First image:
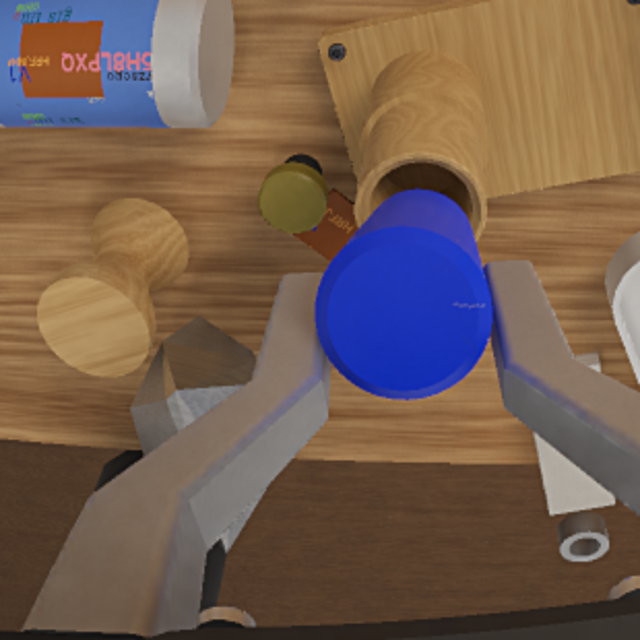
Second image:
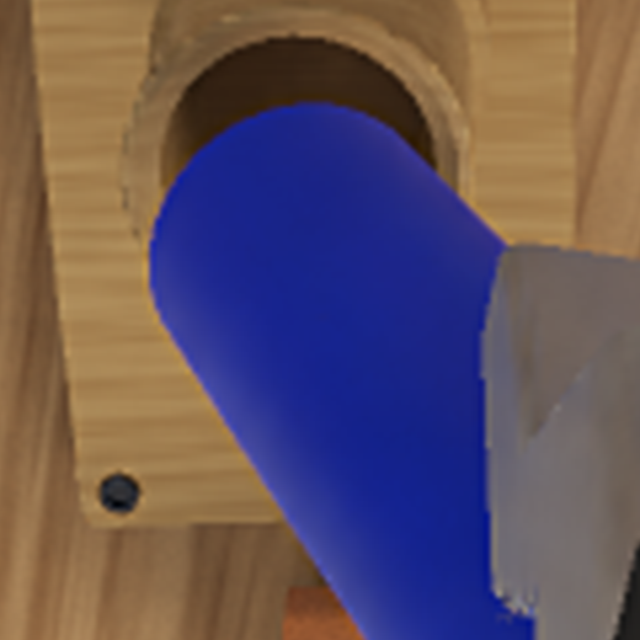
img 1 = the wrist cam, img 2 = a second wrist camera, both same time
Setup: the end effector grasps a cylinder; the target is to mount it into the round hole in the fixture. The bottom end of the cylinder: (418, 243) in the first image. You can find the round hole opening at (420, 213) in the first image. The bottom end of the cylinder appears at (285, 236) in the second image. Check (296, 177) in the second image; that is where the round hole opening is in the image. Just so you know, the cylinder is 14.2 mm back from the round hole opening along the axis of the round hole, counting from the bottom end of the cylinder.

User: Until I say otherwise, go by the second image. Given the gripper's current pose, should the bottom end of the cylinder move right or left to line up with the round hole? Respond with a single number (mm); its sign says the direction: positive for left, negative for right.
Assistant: 0

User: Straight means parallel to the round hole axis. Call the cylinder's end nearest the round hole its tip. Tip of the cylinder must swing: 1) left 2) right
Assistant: 2

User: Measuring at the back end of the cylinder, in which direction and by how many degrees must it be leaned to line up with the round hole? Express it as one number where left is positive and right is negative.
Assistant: +23.0°

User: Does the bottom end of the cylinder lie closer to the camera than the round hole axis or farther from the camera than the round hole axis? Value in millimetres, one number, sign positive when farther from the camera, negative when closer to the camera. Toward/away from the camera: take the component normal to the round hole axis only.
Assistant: 0
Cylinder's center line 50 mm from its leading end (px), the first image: (409, 288)
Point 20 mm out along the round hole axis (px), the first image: (418, 258)
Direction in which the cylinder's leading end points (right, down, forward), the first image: [-0.06, -0.20, 0.98]
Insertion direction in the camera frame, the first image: [-0.06, -0.56, 0.82]
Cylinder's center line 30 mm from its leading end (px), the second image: (425, 410)
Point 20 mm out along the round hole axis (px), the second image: (279, 264)
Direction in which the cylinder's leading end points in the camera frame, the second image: [-0.50, -0.51, 0.70]
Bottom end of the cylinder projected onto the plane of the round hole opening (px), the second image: (297, 176)
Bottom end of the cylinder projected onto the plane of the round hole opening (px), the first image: (420, 212)

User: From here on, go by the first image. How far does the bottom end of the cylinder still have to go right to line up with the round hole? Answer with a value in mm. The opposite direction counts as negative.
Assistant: 0
